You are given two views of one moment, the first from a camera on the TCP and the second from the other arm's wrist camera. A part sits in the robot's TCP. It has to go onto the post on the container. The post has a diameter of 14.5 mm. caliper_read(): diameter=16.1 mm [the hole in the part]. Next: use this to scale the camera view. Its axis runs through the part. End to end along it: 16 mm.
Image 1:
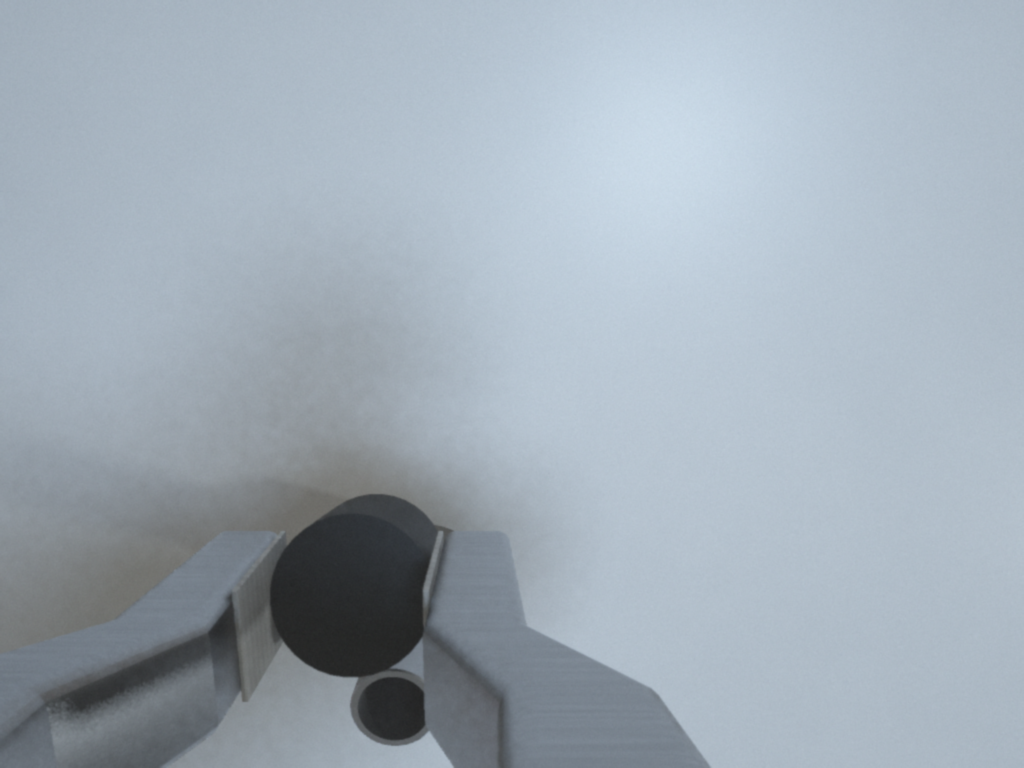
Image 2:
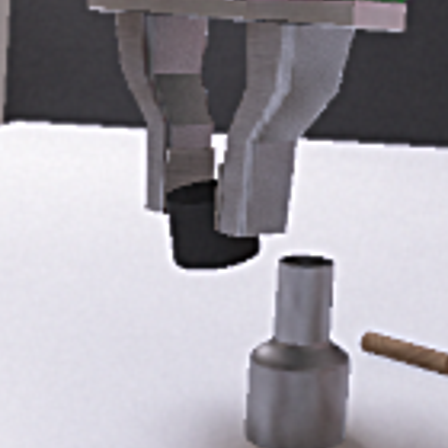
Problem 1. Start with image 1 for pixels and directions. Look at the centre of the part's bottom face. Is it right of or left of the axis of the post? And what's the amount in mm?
left, 9.7 mm

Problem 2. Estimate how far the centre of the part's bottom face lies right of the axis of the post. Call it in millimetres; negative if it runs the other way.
-9.7

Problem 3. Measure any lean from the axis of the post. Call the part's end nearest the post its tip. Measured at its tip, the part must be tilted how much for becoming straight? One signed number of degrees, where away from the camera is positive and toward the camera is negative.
-11°

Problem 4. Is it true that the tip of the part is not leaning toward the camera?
Yes

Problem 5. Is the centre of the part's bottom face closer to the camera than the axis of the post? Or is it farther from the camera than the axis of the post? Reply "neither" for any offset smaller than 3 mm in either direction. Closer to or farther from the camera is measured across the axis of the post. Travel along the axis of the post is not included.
closer

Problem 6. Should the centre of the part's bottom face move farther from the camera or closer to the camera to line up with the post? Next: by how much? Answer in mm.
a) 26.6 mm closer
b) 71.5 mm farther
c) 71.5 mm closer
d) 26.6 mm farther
d
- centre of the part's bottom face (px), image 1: [376, 561]
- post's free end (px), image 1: [393, 709]
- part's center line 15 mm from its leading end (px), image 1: [353, 593]
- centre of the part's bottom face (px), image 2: [217, 255]
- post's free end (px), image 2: [306, 260]
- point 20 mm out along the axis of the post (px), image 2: [311, 183]
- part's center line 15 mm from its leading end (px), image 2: [210, 194]
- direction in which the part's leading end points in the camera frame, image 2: [0.09, 0.98, 0.17]
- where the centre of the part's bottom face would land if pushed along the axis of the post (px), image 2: [216, 273]
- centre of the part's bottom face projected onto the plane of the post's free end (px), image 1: [382, 548]

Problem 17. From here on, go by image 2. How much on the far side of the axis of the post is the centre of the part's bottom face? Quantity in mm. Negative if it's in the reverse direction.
-18.2
